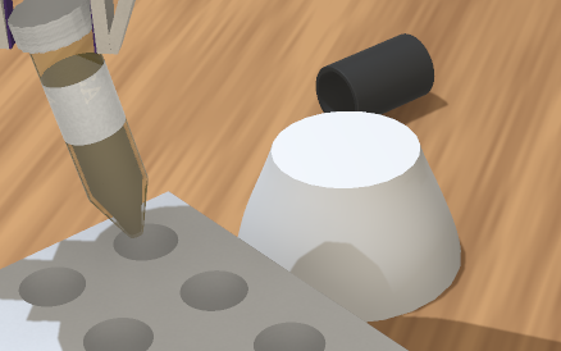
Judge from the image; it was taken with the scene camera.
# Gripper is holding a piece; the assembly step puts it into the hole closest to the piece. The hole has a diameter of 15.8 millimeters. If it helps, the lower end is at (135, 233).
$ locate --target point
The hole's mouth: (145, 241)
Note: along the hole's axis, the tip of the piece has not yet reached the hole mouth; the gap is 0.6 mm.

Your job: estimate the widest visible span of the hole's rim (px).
65 px
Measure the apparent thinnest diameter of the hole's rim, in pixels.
36 px
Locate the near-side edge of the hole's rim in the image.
(147, 260)
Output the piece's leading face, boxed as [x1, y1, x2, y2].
[128, 228, 143, 238]
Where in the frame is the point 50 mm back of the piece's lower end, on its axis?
(65, 53)
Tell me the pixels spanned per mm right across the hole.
4.1
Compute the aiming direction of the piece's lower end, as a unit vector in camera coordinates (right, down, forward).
[0.29, 0.77, 0.56]
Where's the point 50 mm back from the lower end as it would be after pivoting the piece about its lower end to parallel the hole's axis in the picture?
(115, 47)
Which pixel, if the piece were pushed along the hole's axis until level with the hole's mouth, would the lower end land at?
(136, 235)
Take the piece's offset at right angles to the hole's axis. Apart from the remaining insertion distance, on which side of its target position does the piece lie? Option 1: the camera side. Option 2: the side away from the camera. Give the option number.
2
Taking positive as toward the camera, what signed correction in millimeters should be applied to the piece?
+3.2 mm
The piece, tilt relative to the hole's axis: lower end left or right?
Right
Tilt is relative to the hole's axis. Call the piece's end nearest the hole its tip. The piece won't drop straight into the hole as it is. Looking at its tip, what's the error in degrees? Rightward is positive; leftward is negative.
+13°
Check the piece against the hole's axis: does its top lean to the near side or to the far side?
Far side
